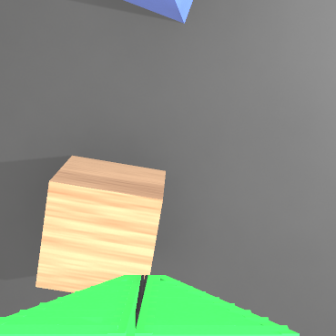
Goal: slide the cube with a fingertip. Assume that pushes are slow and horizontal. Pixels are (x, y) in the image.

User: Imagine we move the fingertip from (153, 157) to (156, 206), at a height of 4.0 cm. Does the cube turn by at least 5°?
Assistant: Yes
